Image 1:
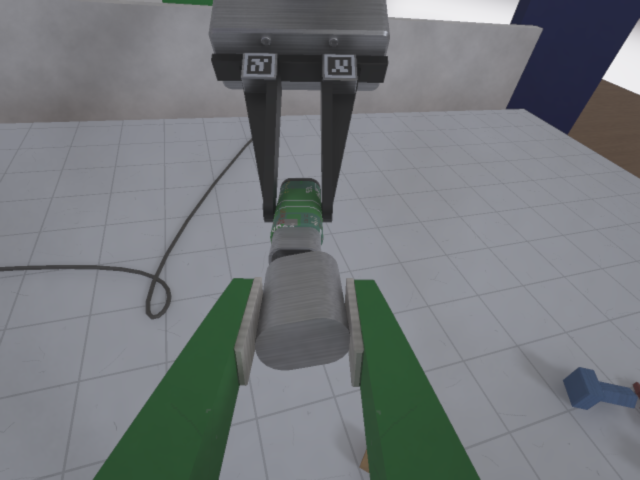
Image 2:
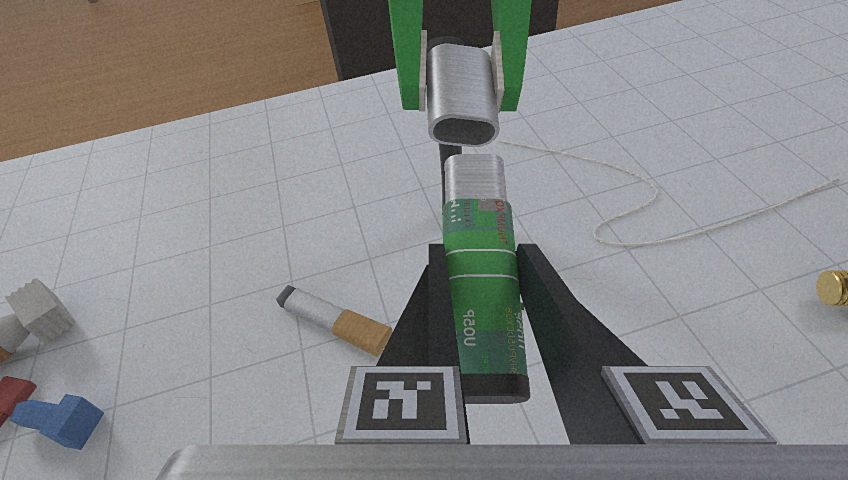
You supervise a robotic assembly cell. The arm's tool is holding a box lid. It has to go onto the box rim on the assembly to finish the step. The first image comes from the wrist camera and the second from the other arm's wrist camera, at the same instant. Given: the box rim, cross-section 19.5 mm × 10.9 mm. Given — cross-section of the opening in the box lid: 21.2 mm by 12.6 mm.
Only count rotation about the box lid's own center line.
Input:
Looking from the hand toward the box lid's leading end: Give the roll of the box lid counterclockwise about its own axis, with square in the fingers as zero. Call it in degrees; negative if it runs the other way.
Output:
+11

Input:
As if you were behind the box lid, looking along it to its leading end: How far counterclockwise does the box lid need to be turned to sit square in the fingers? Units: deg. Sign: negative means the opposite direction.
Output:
-11

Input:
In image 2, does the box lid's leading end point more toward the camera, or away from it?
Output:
toward
